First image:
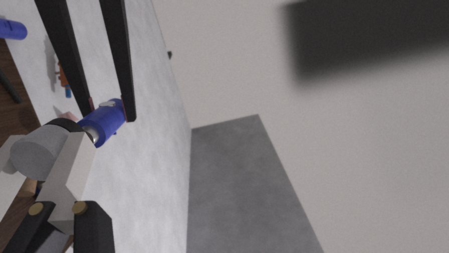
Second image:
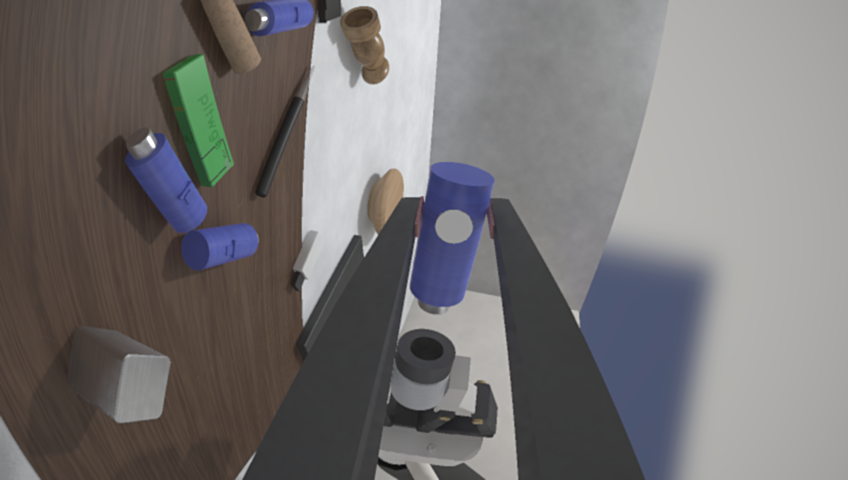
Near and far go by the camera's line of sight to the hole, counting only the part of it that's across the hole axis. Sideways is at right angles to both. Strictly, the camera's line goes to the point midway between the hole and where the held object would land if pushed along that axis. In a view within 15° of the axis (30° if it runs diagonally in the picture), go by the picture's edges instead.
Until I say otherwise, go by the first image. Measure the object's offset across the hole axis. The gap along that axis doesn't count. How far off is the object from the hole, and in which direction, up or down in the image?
6.6 mm down
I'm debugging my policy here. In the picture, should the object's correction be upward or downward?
Upward
